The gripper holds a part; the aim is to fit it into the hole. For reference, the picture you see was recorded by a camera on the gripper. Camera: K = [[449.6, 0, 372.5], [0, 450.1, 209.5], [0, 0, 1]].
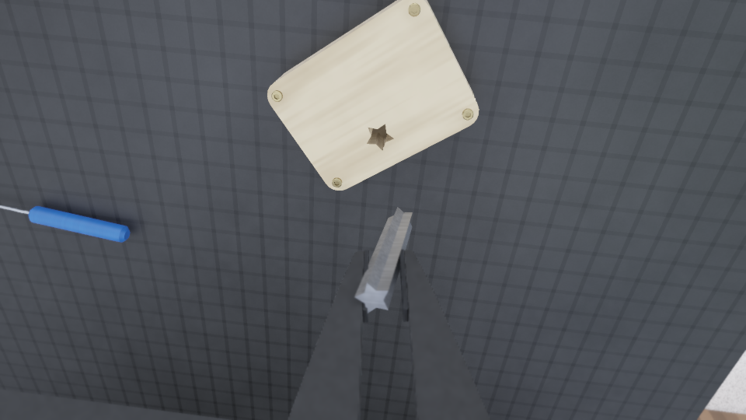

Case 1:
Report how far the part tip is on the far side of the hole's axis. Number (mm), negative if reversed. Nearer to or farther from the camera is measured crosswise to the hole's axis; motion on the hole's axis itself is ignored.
22
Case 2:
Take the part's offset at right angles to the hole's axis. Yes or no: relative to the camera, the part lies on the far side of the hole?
Yes
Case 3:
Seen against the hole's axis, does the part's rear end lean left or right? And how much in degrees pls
left, 7°
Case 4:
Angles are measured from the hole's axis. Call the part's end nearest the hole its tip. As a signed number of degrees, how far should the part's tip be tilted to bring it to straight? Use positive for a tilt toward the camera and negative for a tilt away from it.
+6°
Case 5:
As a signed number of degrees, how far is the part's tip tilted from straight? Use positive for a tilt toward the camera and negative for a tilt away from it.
-6°
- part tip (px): [401, 218]
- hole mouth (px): [379, 137]
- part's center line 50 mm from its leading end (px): [379, 280]
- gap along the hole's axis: 35 mm
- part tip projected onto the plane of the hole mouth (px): [403, 182]
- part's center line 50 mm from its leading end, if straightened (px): [396, 298]
